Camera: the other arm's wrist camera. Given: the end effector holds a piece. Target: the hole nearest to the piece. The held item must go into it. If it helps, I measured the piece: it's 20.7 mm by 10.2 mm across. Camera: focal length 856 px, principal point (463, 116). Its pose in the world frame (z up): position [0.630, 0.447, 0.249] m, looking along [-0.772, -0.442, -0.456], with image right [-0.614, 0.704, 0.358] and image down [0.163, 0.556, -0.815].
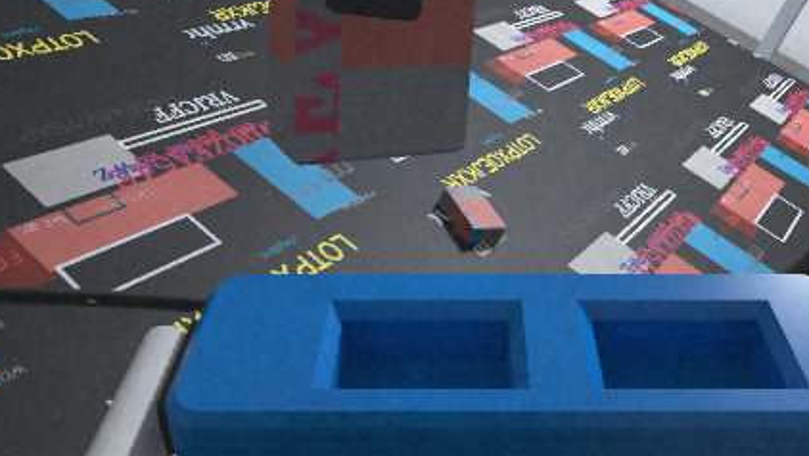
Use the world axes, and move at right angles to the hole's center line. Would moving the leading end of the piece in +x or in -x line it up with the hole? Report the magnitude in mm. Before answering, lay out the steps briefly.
Move right ≈ 6.2 mm, along [-0.68, 0.64, 0.35]
Move away from the camera ≈ 3.4 mm, along [-0.70, -0.71, -0.07]
x: 6.2 × -0.68 + 3.4 × -0.7 = -6.6 mm
So: -x, 6.6 mm

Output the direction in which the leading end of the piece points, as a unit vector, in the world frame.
[0.01, 0.38, -0.92]

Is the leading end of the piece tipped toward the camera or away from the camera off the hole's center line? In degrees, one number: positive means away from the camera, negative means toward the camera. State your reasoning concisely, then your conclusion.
If it were straight, the piece would be seen about 61° from end-on
It's seen about 73° from end-on
Its tail end leans 73 - 61 = 12° away from the camera, so its leading end points toward the camera
So: -12

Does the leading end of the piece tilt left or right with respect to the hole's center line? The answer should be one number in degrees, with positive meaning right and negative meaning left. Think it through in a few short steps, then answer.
Leading end at (366, 147)
10 mm back along its center line: (369, 64)
If it were straight, that would be at (361, 69)
The difference has a component of 8.0 px right
At about 8.9 px/mm, that's 8.0 / 8.9 = 0.9 mm
Its tail end leans asin(0.9 / 10) = 5° that way, so its leading end points left
So: -5

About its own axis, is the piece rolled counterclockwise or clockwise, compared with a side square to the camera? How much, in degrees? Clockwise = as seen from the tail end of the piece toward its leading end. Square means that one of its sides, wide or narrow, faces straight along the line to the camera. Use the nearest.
Counterclockwise, 22 degrees

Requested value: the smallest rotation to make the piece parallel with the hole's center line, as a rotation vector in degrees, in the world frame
[-5, 11, 5]

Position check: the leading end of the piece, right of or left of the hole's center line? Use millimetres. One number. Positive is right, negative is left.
-6.2

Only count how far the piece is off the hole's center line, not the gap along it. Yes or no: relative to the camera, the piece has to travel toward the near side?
No

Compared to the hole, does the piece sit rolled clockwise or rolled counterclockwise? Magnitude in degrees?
Counterclockwise, 27 degrees

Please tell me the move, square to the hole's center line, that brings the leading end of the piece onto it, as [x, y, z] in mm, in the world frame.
[-6.6, 1.5, 1.9]
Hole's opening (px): (423, 341)
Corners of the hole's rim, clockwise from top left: (342, 308), (508, 308), (513, 377), (328, 377)
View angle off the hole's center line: 48 degrees
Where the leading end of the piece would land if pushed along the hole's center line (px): (378, 361)
